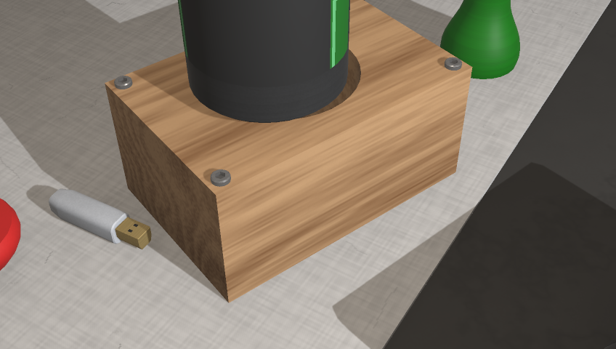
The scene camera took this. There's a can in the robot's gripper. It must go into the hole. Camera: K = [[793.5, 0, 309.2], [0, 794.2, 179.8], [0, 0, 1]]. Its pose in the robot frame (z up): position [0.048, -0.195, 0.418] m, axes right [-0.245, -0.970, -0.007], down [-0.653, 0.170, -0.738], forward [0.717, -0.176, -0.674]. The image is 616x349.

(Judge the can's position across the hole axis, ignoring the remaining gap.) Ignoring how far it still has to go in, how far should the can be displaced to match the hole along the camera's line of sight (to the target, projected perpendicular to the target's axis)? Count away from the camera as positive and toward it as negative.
+7.9 mm
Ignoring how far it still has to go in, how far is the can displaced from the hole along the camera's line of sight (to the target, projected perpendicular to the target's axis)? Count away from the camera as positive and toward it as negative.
-7.9 mm
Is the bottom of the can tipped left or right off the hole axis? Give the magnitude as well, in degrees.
0 deg
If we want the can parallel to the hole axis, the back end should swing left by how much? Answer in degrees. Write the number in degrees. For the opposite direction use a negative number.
0
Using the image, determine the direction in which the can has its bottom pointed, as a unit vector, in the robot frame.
[0.00, 0.00, -1.00]
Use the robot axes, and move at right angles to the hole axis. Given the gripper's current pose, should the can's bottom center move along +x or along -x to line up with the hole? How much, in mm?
6.7 mm +x
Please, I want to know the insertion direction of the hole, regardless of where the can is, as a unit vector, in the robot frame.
[0.00, 0.00, -1.00]
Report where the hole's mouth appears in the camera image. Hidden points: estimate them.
(282, 71)
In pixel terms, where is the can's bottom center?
(268, 76)
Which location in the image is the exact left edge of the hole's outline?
(203, 74)
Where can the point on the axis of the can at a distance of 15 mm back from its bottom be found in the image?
(266, 44)
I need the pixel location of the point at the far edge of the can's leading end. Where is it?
(267, 37)
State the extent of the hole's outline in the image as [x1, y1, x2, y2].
[203, 29, 360, 119]
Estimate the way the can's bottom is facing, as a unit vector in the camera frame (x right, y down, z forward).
[0.01, 0.74, 0.67]
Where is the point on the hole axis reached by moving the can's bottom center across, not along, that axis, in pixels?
(282, 65)
